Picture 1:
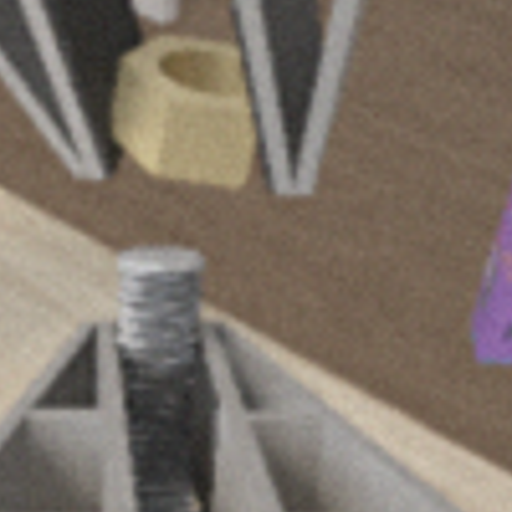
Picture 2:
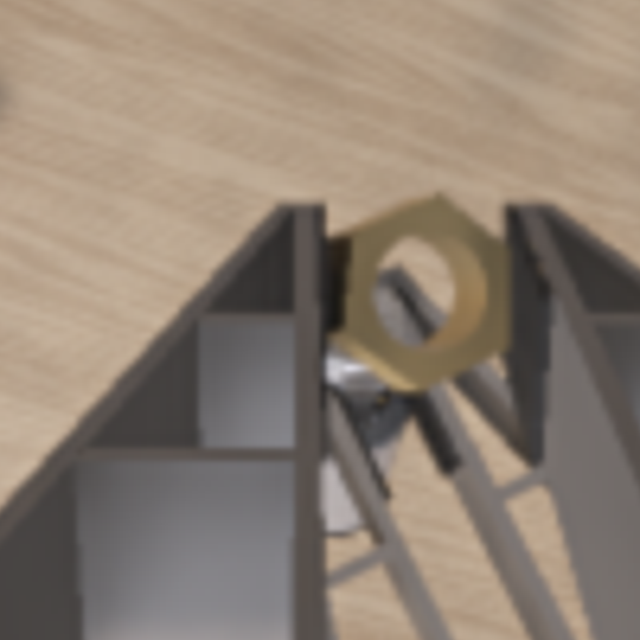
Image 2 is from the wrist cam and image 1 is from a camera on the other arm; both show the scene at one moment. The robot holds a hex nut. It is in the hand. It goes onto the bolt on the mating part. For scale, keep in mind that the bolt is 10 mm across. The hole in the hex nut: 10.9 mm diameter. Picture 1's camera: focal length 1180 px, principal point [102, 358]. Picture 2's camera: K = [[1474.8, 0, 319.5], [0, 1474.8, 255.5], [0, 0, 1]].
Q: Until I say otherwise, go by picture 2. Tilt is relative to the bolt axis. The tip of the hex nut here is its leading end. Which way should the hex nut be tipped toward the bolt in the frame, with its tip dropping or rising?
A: dropping

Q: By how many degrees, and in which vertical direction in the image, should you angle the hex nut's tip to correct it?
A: 15° down

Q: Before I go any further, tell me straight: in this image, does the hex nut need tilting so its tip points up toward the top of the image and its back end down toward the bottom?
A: No

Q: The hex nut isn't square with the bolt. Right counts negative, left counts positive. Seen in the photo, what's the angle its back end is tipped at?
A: -15°

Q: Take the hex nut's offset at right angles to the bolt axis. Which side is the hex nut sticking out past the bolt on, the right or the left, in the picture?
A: right

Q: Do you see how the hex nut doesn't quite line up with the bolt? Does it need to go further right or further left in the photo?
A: It needs to go further left.
